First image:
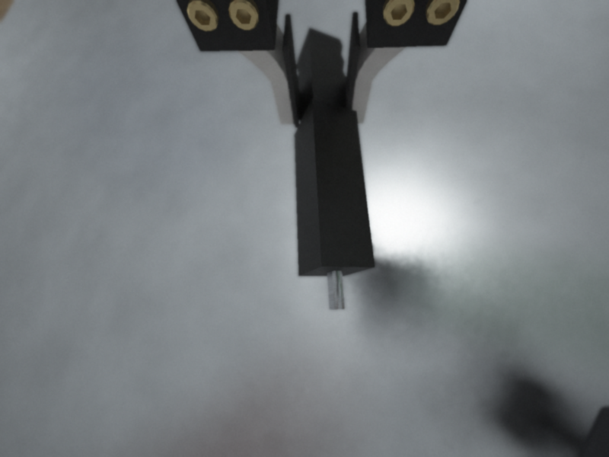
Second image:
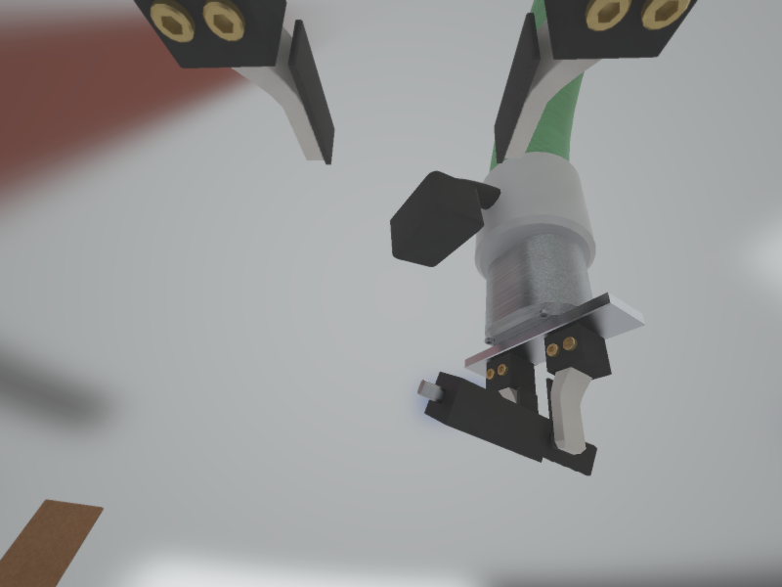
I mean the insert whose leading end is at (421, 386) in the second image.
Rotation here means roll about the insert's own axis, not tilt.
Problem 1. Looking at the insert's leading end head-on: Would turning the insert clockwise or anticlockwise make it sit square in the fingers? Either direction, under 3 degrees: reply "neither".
anticlockwise
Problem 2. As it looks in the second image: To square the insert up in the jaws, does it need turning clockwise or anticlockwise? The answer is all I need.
anticlockwise
